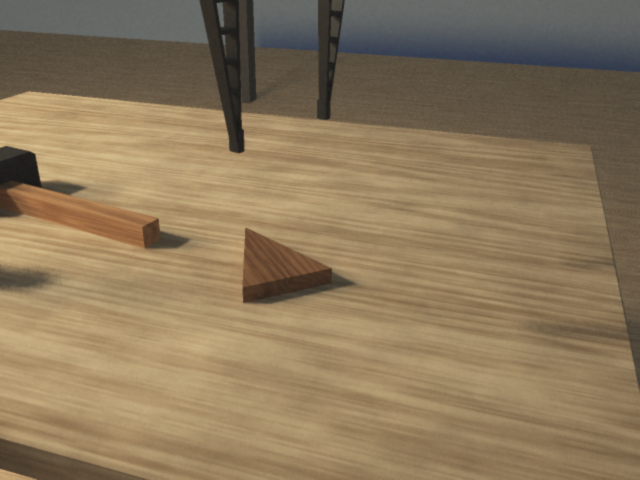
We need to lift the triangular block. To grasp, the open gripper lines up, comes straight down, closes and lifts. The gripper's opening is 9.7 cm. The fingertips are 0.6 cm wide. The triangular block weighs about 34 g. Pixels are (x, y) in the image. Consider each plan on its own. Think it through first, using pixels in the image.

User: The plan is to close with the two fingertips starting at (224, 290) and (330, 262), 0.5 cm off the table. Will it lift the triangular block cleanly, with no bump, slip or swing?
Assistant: Way in: clear.
The fingers overlap it by 0.9 cm from their tips.
Width at the pads: 6.4 cm
Once gripped, the pads press on it about 20° from head-on.
Weight: about 34 g
Center of mass: (272, 266), 1.5 cm horizontally from the middle of where it's gripped
The pads can hold that.
Answer: Yes.

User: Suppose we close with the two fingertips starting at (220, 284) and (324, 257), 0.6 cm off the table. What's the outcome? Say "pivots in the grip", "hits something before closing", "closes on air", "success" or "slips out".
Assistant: Way in: clear.
The fingers overlap it by 0.8 cm from their tips.
Width at the pads: 5.7 cm
Once gripped, the pads press on it about 20° from head-on.
Weight: about 34 g
Center of mass: (272, 266), 0.6 cm horizontally from the middle of where it's gripped
The pads can hold that.
Answer: success
